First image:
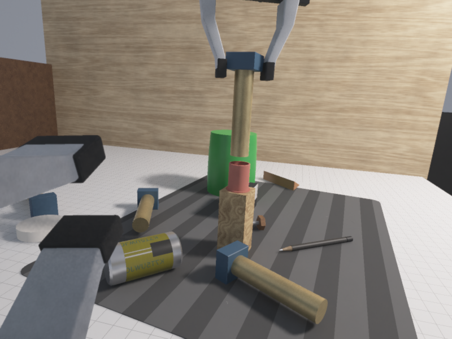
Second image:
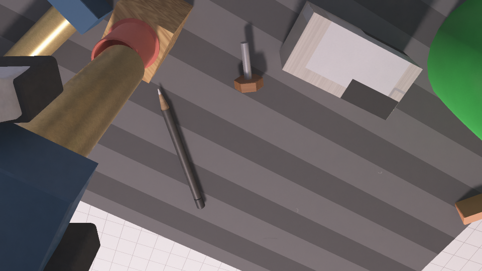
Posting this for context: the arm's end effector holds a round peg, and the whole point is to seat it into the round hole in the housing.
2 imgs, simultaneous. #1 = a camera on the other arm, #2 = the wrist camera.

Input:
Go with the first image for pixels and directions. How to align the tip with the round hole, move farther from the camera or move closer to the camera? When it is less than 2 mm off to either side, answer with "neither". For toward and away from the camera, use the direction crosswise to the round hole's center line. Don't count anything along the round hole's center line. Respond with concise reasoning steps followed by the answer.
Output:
The first image: tip at (239, 155), round hole at (239, 163)
The second image: tip at (121, 67), round hole at (116, 62)
Let g be the gap along the axis, d the offset away from the first image's camera, and s the offset to the right in the first image
s ≈ -0.9 mm
In the first image it looks 8.9 mm out along the axis: 0.98 g + 0.22 d = 8.9
In the second image it looks 3.1 mm across the axis (right is positive): 0.79 d + 0.61 s = 3.1
Solving: g = 8.0 mm, d = 4.6 mm
Answer: Closer

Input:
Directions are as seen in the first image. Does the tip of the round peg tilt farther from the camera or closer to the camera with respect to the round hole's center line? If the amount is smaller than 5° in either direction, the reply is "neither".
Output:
neither

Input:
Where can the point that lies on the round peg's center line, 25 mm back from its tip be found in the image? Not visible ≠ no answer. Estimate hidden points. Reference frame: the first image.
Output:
(240, 132)

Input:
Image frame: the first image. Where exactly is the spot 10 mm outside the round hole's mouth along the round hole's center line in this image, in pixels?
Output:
(240, 154)

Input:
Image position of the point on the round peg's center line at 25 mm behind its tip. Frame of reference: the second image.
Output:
(103, 87)

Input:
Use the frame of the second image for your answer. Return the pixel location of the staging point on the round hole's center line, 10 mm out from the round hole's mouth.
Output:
(109, 68)

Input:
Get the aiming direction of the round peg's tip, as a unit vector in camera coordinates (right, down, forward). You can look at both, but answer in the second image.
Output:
[0.03, -0.46, 0.89]

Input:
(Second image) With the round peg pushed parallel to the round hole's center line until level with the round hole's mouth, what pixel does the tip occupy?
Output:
(126, 61)

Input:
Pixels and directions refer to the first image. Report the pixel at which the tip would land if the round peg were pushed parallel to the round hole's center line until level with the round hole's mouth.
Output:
(238, 162)

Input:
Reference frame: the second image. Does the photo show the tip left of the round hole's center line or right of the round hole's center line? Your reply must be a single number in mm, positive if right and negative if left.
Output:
4.7

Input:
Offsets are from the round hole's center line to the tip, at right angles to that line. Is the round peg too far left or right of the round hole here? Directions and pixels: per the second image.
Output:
right
